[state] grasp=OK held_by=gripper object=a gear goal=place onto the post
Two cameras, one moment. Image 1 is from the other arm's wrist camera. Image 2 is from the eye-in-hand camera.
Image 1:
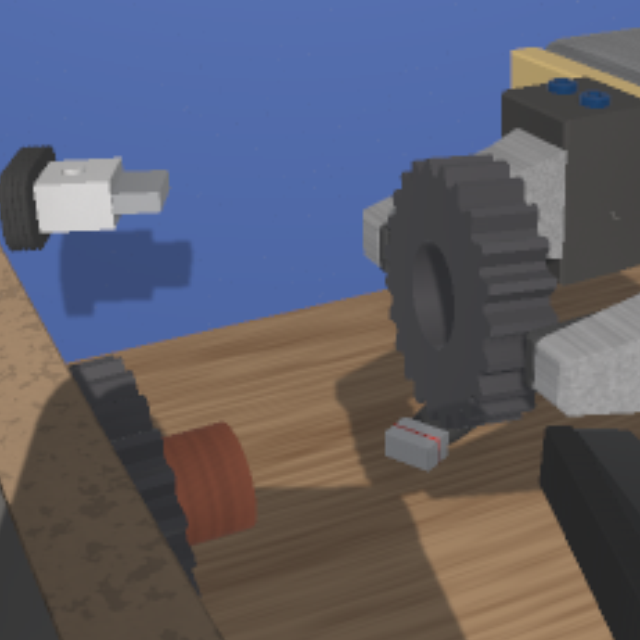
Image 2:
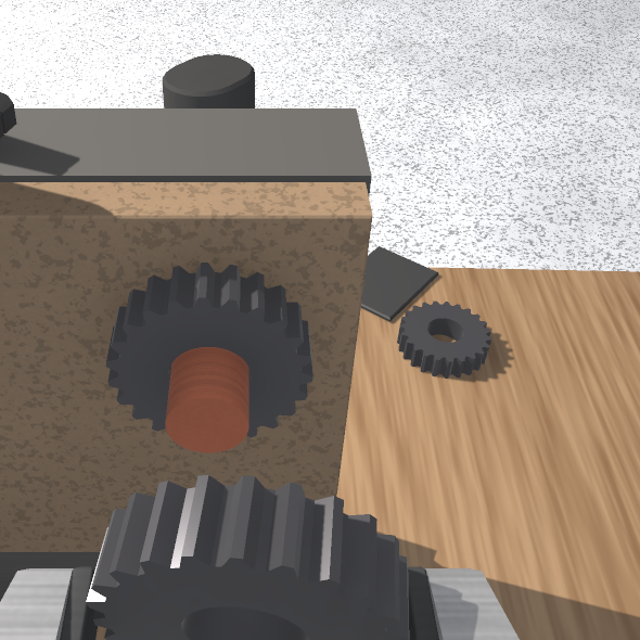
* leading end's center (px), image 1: (432, 294)
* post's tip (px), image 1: (235, 474)
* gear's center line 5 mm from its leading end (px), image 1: (470, 290)
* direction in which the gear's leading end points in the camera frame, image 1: [-0.97, 0.11, -0.22]
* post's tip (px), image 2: (207, 426)
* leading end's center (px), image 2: (254, 559)
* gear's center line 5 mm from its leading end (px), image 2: (248, 604)
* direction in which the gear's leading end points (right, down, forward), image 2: [0.13, -0.71, 0.70]
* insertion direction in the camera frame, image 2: [0.00, -0.66, 0.75]
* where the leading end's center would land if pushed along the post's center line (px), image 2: (253, 368)
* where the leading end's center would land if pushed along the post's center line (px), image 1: (204, 352)

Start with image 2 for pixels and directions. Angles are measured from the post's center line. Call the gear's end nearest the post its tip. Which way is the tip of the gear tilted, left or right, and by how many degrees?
Right, 7 degrees

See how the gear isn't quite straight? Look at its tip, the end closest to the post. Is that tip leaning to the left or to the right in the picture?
Right

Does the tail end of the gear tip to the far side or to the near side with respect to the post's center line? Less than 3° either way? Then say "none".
far side

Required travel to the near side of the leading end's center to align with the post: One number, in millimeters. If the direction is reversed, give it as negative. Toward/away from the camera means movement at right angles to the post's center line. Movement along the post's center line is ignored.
-12.4

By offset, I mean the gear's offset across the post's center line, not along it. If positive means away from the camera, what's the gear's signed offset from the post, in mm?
-12.4 mm

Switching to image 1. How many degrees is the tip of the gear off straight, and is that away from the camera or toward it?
4°, away from the camera

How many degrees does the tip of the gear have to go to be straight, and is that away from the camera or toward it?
4°, toward the camera
